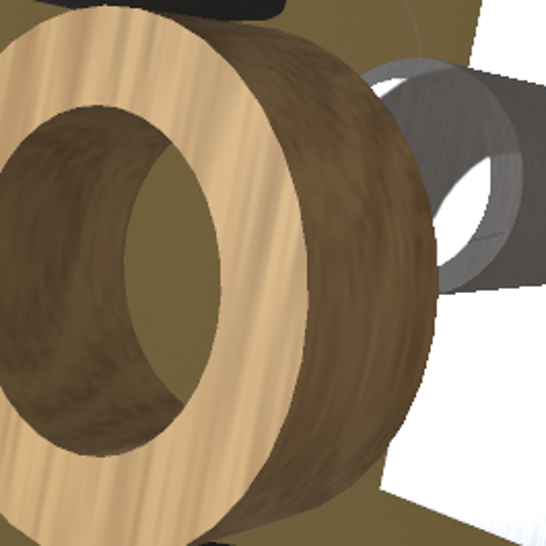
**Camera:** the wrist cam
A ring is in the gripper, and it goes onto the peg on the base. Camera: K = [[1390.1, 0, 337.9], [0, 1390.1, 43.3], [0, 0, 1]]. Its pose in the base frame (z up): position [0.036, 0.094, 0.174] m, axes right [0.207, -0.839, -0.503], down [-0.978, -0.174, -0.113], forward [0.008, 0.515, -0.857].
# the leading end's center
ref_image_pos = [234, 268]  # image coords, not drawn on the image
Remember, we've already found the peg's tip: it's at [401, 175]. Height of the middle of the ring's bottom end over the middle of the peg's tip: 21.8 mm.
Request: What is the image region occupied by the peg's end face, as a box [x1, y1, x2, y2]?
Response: [318, 78, 490, 273]

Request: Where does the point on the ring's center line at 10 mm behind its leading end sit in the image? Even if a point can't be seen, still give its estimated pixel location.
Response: [137, 275]

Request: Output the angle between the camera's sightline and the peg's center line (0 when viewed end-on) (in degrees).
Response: 28

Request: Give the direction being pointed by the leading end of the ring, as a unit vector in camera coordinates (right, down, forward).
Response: [0.59, 0.08, 0.81]

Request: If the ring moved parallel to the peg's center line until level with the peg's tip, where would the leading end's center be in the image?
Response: [378, 261]

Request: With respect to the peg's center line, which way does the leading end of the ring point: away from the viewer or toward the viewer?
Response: Toward

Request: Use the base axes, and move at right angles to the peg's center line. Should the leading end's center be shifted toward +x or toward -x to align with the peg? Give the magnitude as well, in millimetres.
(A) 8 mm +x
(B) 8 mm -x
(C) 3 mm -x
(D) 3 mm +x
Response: A

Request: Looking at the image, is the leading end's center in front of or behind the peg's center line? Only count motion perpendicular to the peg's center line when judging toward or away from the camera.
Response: Behind

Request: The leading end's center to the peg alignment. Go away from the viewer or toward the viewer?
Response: Toward

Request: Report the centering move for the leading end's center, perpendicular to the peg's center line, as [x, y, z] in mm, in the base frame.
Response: [7.6, -0.4, 0.0]

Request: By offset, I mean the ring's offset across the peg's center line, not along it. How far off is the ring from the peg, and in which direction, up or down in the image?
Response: 7 mm down

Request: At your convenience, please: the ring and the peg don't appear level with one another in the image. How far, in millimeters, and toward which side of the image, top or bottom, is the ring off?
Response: Toward the bottom, 7 mm

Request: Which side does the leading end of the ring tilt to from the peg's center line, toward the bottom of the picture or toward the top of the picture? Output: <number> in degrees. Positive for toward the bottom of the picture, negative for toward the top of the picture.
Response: -1

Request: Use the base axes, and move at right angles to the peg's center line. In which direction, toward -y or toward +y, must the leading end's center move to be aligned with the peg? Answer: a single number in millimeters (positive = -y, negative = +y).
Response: 0

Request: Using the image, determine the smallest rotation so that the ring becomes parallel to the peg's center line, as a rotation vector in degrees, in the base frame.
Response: [5, 3, 0]
